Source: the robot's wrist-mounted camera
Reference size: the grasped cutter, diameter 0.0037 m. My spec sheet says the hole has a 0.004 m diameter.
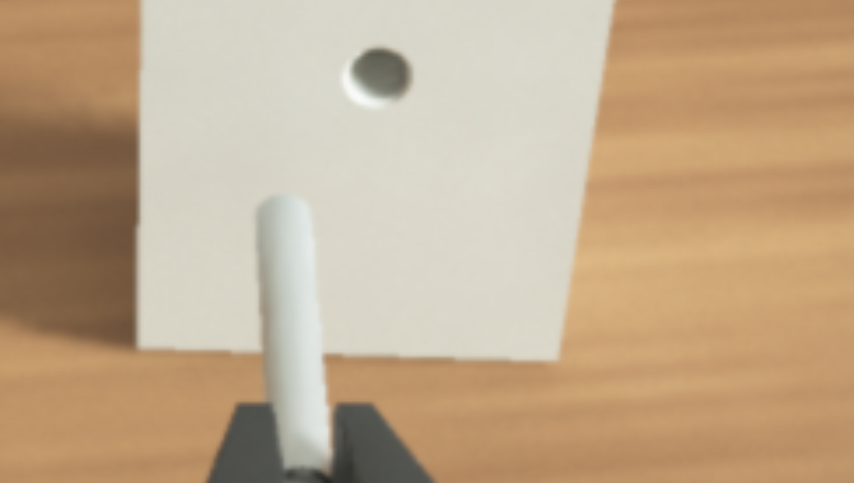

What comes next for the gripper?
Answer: Swing the grasped cutter's tail end 2° to the left, pivoting on its leading end. Move the grasped cutter 6.7 mm to the right and 7.1 mm nearer to the camera. Then guide it straight in.
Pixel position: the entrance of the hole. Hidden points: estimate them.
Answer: (378, 77)
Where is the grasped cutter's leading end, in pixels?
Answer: (282, 213)
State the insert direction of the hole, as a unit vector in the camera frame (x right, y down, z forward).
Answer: [0.04, -0.66, 0.75]
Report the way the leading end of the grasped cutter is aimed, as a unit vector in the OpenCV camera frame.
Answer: [0.00, -0.67, 0.74]
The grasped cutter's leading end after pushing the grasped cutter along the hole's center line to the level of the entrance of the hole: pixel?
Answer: (281, 169)
